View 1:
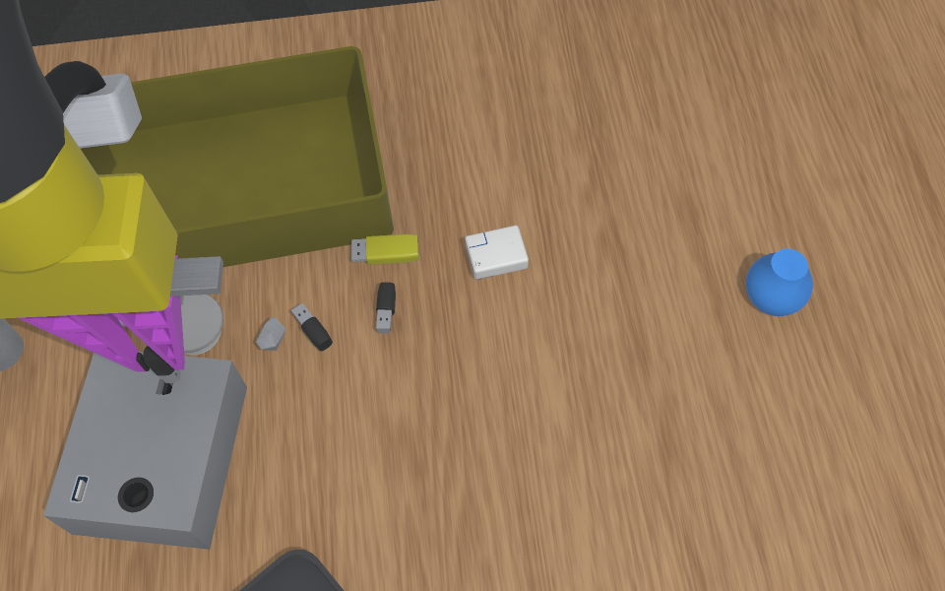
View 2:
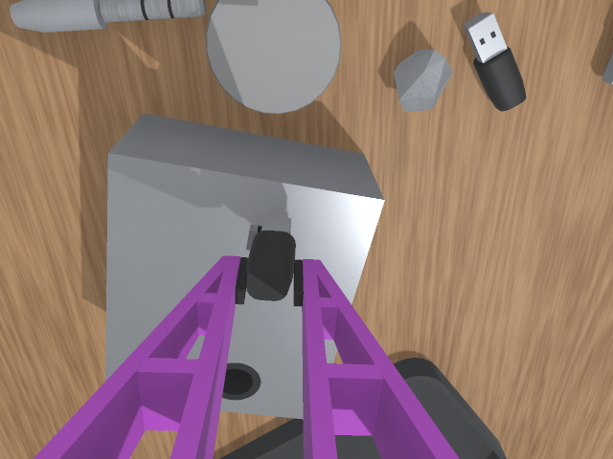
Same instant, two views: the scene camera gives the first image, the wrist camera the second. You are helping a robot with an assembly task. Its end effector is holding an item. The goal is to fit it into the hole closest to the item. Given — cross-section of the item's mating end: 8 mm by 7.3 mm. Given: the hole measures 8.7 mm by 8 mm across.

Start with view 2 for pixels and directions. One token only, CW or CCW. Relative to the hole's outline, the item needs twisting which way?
CW
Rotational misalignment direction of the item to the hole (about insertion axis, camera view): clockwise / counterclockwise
counterclockwise
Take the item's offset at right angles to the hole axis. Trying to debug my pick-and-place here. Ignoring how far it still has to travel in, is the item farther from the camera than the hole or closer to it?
Closer
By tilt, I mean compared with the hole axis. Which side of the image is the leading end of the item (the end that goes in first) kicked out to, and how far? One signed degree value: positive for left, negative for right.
-5°
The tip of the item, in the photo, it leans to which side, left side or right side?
right
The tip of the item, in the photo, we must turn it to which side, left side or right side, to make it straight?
left
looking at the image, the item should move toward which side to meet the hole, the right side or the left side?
the left side
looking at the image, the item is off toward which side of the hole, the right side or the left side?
the right side
